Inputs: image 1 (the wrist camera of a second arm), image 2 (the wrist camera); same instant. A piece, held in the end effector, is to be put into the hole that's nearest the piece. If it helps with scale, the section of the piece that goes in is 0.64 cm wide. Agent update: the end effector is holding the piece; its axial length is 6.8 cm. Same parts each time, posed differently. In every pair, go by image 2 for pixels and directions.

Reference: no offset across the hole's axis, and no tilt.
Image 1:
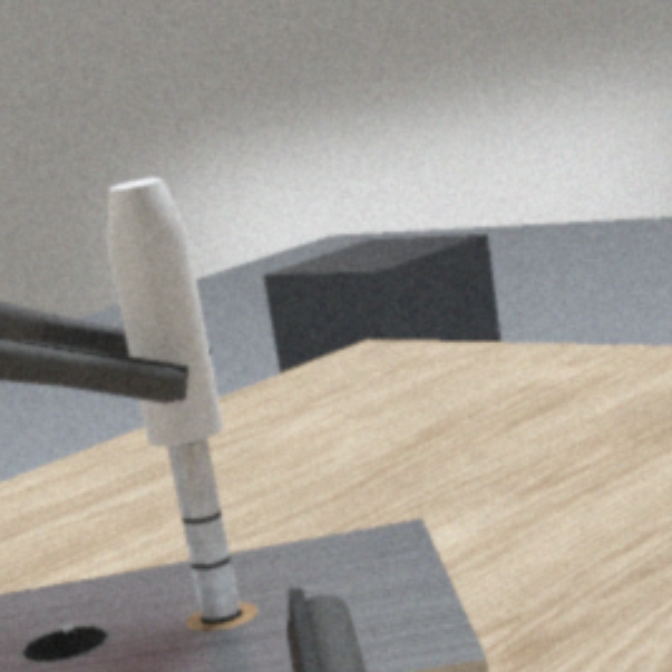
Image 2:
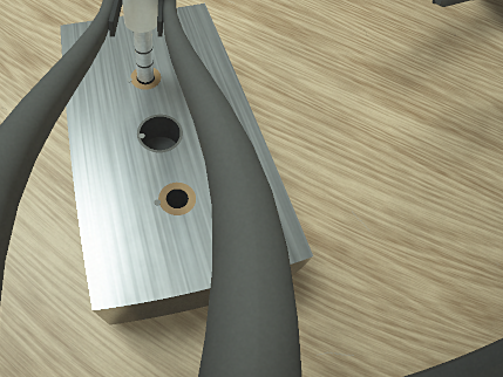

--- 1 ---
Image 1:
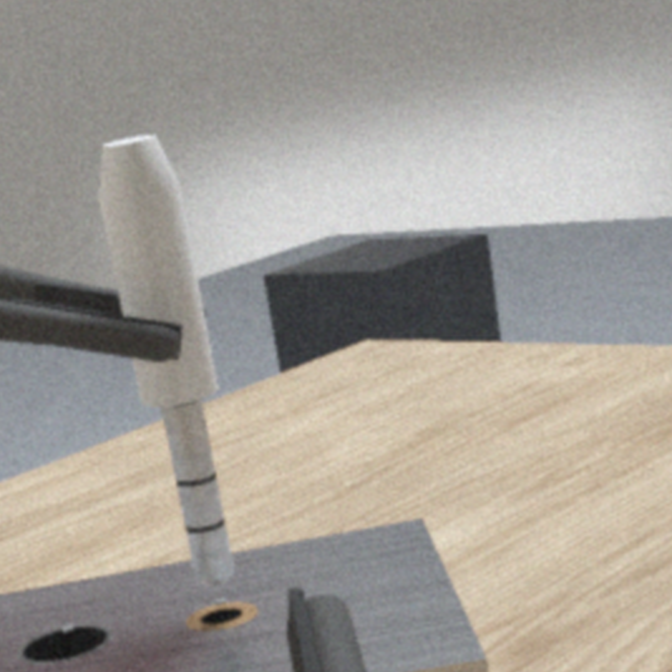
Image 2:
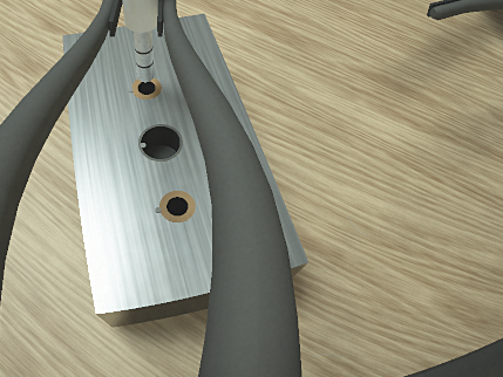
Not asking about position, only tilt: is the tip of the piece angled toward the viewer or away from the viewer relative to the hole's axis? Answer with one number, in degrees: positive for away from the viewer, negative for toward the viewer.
0

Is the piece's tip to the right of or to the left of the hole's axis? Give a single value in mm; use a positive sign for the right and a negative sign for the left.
-0.1

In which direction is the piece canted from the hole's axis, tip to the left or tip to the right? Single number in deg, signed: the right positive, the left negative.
0

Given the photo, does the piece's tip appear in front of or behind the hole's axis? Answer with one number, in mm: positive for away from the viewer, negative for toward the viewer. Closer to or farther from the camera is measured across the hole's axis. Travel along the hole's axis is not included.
0.3

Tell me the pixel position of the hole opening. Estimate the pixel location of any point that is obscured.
(146, 87)

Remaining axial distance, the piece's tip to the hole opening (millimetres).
6.2 mm
